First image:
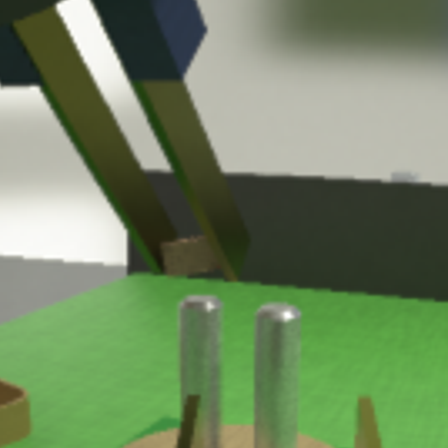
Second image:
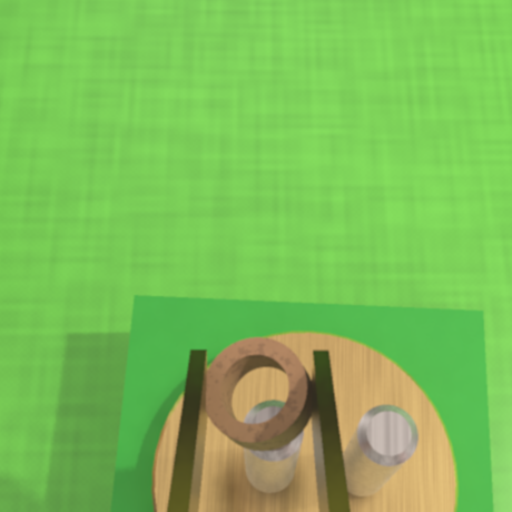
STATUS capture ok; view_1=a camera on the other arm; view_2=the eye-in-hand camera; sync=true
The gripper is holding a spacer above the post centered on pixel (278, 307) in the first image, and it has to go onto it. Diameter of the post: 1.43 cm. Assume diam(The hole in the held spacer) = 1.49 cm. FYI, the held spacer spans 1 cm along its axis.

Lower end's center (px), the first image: (201, 269)
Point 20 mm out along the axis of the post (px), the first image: (280, 243)
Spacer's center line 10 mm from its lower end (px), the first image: (195, 239)
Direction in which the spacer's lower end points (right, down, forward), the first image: [0.17, 0.97, 0.16]
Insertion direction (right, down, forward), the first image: [-0.03, 0.97, 0.24]
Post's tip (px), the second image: (389, 433)
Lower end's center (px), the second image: (264, 399)
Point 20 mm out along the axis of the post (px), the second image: (402, 415)
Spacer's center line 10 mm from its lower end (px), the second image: (254, 388)
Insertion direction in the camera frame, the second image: [-0.04, 0.39, 0.92]
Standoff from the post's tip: 8.5 mm
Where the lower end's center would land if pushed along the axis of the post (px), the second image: (264, 408)
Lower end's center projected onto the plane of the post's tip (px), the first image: (201, 294)

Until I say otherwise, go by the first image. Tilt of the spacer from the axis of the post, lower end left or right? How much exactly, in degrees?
11.4° right

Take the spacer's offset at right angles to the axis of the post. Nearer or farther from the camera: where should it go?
nearer

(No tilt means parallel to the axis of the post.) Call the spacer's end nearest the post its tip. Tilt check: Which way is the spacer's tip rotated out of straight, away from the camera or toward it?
The tip is rotated 5.6° toward the camera.

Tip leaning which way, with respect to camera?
Toward the camera.
